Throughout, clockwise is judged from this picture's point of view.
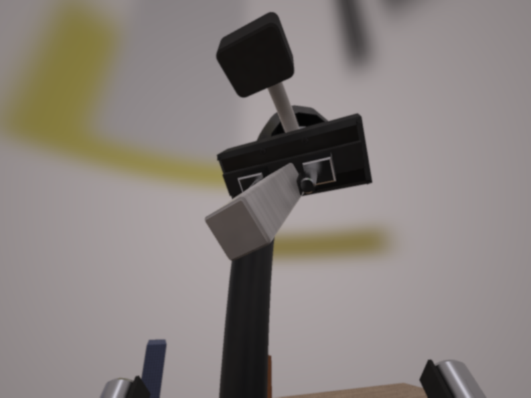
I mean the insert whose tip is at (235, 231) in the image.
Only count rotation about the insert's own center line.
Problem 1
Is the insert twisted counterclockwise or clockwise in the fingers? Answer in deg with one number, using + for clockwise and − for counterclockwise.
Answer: -17
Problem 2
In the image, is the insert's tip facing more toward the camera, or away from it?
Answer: Toward
